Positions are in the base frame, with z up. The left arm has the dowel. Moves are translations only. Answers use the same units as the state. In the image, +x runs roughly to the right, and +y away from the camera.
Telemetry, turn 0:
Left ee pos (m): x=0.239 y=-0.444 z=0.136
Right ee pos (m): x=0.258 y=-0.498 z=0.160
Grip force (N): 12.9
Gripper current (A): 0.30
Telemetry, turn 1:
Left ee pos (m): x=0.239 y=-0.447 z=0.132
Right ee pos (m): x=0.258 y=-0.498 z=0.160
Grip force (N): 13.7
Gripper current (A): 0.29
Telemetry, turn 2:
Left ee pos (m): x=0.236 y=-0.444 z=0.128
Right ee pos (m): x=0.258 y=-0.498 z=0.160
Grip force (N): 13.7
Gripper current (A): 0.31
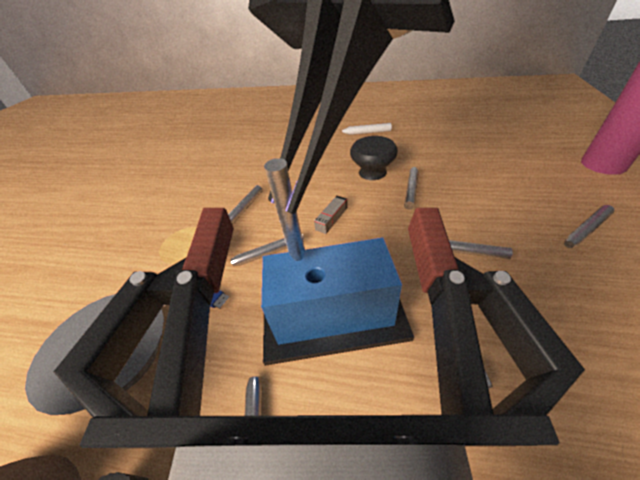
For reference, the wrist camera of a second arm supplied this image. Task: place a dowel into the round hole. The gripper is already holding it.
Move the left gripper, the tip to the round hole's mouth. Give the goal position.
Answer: x=0.247 y=-0.460 z=0.122

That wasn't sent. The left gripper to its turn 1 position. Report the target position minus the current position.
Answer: x=0.003 y=-0.003 z=0.004

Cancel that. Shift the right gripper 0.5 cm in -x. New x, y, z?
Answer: x=0.253 y=-0.498 z=0.160
